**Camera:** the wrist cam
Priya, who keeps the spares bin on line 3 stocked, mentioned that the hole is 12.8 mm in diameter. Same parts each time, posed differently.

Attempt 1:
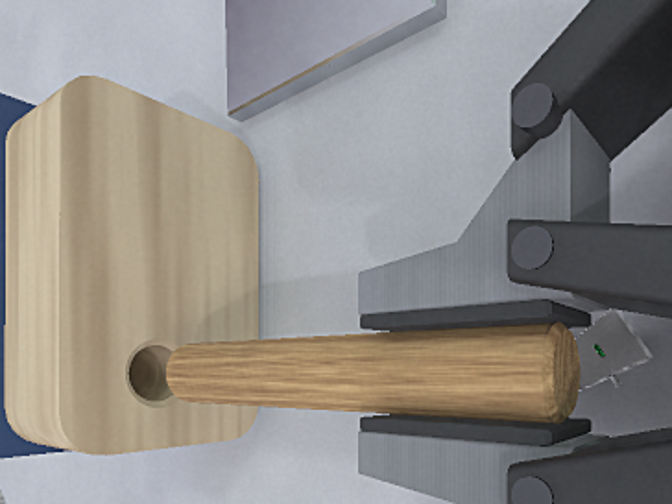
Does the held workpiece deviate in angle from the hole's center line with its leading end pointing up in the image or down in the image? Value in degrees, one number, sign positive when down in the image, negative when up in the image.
0
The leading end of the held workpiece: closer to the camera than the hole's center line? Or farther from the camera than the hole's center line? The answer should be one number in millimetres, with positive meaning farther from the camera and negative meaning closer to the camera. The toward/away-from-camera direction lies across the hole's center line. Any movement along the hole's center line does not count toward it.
+0.1
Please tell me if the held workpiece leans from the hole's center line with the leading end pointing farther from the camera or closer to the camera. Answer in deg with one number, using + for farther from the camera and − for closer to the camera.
0
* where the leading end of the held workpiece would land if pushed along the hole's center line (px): [160, 372]
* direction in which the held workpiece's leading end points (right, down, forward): [-0.80, 0.00, 0.60]

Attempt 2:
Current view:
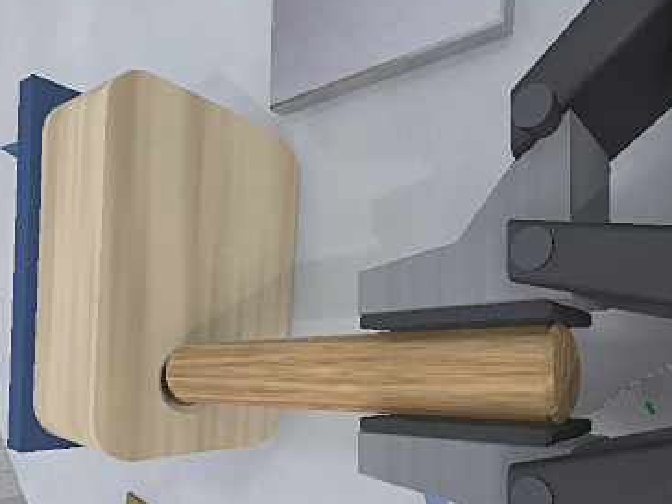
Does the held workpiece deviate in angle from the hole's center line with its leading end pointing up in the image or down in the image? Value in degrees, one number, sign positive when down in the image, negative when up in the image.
+5
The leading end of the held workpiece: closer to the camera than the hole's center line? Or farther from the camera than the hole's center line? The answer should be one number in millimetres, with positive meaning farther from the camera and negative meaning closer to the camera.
-3.7
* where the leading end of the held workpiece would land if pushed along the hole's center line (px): [177, 370]
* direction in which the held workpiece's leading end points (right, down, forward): [-0.80, 0.00, 0.60]

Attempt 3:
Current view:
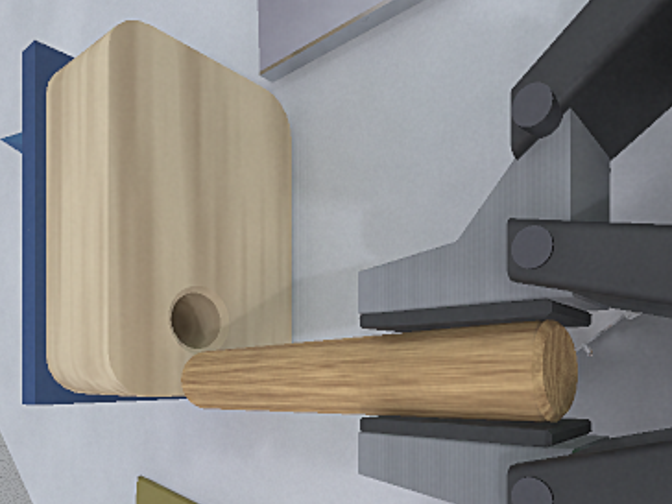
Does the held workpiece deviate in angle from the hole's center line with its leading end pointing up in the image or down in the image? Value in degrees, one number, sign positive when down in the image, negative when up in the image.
+2
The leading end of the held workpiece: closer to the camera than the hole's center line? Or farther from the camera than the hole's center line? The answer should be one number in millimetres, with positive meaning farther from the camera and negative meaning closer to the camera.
-3.6
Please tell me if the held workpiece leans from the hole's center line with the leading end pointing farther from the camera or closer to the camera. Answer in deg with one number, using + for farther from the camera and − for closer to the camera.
+4
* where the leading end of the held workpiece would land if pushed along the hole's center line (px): [190, 379]
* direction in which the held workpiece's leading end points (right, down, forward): [-0.76, 0.02, 0.65]

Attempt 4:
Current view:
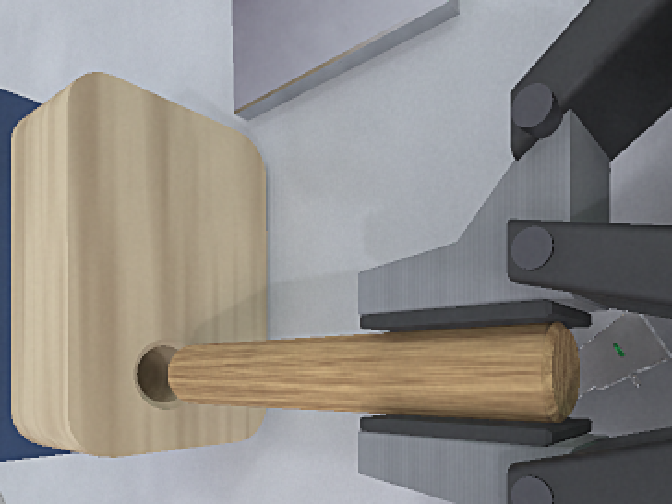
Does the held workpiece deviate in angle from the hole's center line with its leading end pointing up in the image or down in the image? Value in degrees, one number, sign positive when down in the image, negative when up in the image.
0
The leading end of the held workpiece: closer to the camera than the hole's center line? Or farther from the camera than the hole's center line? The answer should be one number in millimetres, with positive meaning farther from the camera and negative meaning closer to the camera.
+0.2
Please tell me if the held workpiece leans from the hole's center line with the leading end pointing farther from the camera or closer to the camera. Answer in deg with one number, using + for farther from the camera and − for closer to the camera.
0
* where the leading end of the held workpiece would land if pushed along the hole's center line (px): [169, 374]
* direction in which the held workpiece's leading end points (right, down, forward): [-0.80, 0.00, 0.60]

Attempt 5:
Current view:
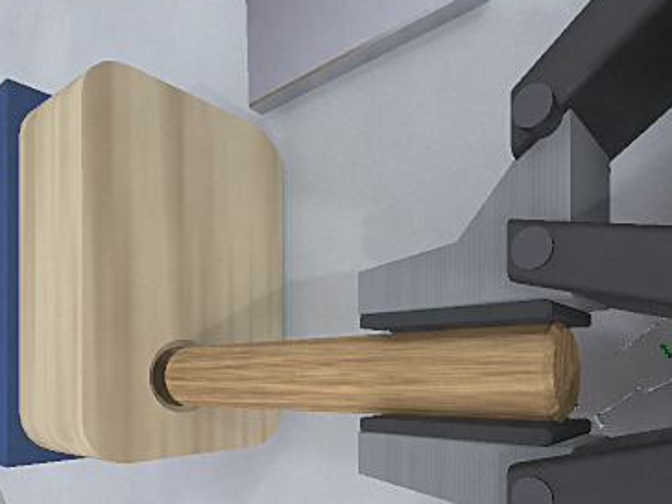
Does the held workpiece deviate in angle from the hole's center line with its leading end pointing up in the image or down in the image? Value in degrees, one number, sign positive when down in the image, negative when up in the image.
0
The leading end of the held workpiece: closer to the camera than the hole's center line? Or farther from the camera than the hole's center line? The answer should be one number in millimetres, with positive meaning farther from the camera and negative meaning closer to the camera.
0.0
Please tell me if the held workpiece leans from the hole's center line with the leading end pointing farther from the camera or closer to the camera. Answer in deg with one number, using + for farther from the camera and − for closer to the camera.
0
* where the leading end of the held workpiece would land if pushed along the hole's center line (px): [184, 376]
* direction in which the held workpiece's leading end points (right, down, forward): [-0.80, 0.01, 0.59]

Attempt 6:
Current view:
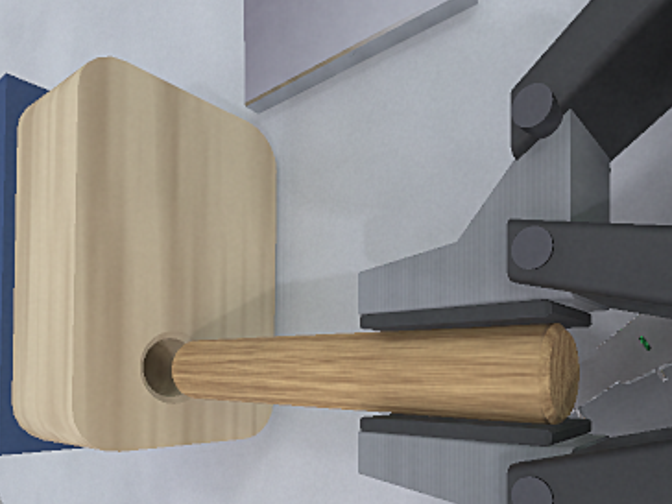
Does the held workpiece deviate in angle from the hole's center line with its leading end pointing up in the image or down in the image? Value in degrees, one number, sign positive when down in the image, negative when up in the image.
-1
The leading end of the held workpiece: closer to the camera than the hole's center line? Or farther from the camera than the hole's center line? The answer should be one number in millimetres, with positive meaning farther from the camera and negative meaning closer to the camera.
+2.0
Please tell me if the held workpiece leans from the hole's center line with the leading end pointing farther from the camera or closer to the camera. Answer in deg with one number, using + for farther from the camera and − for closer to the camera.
+2
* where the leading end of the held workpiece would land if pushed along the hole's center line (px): [183, 369]
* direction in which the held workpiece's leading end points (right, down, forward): [-0.79, -0.01, 0.62]

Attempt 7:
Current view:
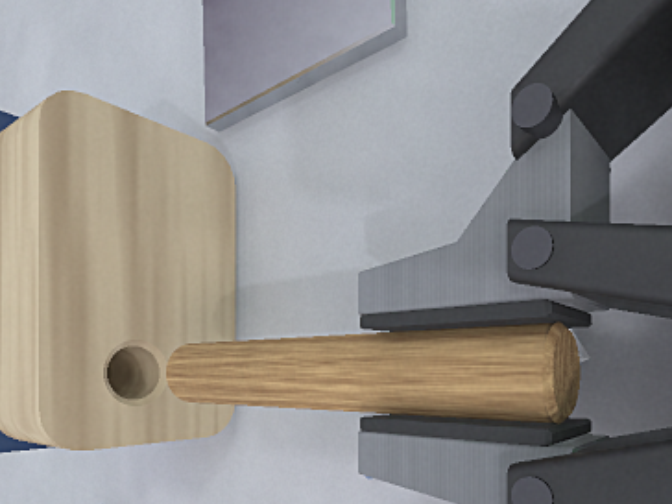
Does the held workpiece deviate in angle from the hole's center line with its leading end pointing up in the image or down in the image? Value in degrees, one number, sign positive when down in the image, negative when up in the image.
0
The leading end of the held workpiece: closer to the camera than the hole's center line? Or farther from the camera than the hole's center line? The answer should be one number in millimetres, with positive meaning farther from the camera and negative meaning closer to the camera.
0.0
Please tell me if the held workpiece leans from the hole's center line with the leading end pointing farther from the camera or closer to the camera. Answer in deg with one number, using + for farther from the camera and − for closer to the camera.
0
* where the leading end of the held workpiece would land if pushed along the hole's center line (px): [137, 372]
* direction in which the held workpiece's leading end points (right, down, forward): [-0.80, 0.00, 0.60]

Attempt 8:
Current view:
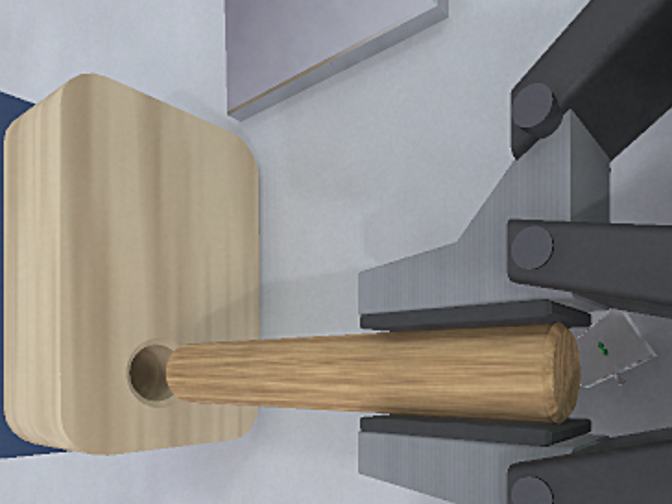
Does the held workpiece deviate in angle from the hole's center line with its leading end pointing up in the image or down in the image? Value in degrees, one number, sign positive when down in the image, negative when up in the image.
0
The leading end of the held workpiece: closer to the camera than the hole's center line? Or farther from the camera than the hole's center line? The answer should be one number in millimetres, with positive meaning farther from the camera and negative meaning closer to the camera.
+0.2
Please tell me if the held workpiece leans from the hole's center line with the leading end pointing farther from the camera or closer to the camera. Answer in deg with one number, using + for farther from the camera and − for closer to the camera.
0
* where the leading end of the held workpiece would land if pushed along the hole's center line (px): [161, 373]
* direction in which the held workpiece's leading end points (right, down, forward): [-0.80, 0.00, 0.60]
